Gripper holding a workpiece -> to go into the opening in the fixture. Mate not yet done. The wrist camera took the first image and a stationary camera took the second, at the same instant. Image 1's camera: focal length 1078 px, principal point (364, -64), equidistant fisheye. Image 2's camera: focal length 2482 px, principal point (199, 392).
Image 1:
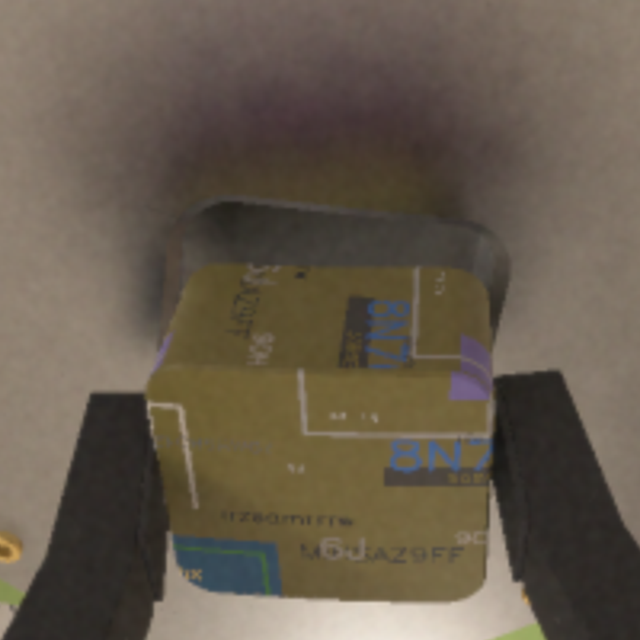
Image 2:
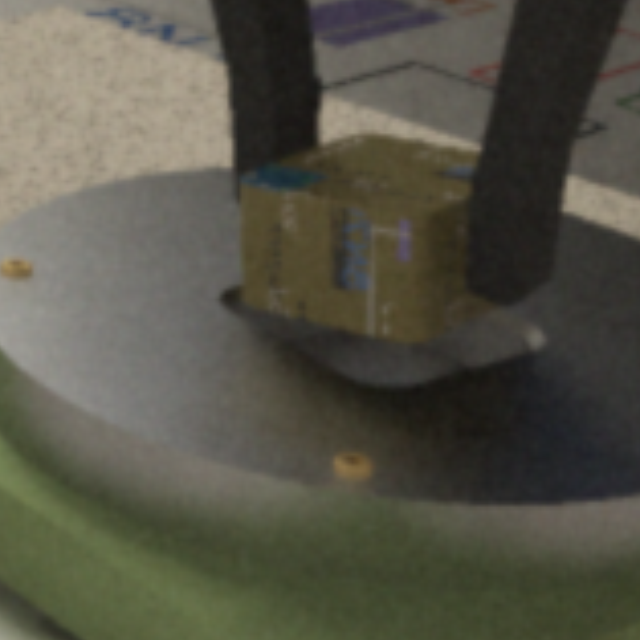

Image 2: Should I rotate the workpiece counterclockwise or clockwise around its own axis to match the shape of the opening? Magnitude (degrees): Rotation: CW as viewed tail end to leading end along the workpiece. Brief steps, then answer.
Across its leading end, its midline runs from (299, 274) to (478, 316)
Matched to the opening, that would run from (312, 269) to (466, 321)
So it's rolled about 10° counterclockwise
Final answer: Clockwise, 10°
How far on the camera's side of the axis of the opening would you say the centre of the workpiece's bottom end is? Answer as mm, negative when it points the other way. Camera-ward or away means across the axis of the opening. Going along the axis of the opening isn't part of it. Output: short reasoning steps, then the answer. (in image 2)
Image 2: leading end at (387, 294), opening at (381, 318)
Image 1: leading end at (339, 385), opening at (326, 353)
Let g be the gap along the axis, d the offset away from image 2's camera, and s the offset to the right in image 2
s ≈ 0.3 mm
In image 2 it looks 4.2 mm out along the axis: 0.92 g + 0.38 d = 4.2
In image 1 it looks 4.6 mm out along the axis: 0.57 g - 0.7 d - 0.44 s = 4.6
Solving: g = 5.5 mm, d = -2.3 mm
Final answer: 2.3
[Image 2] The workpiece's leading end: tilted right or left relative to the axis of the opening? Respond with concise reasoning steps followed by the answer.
Leading end at (387, 294)
20 mm back along its center line: (388, 185)
If it were straight, that would be at (402, 188)
The difference has a component of 14.9 px left
At about 5.78 px/mm, that's 14.9 / 5.78 = 2.6 mm
Its tail end leans asin(2.6 / 20) = 7° that way, so its leading end points right
Final answer: Right
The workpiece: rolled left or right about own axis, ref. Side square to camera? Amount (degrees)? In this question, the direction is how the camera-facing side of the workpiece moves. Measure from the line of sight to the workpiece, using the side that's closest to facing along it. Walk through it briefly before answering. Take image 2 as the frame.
Across its leading end, its midline runs from (299, 274) to (478, 316)
Square to the camera, that would run from (277, 294) to (497, 295)
So it's rolled about 35° left
Final answer: Left, 35°
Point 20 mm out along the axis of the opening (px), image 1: (332, 442)
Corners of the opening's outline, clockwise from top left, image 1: (186, 202), (505, 235), (447, 475), (164, 450)
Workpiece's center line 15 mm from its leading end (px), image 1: (329, 457)
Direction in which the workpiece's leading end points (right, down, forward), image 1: [0.07, -0.25, 0.97]
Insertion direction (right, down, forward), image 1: [-0.06, -0.22, 0.97]
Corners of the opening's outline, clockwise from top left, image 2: (214, 296), (384, 257), (549, 339), (379, 386)
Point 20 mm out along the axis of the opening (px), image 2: (397, 213)
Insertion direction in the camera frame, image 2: [-0.10, 0.90, 0.42]
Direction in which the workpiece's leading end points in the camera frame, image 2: [0.02, 0.93, 0.36]
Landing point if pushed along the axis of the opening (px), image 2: (382, 323)
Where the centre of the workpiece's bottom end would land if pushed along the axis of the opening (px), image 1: (338, 362)
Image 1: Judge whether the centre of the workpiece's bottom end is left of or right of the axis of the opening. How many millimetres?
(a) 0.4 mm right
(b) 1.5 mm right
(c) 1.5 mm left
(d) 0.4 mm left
b
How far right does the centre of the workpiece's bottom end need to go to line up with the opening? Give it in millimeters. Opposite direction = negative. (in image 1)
-1.5
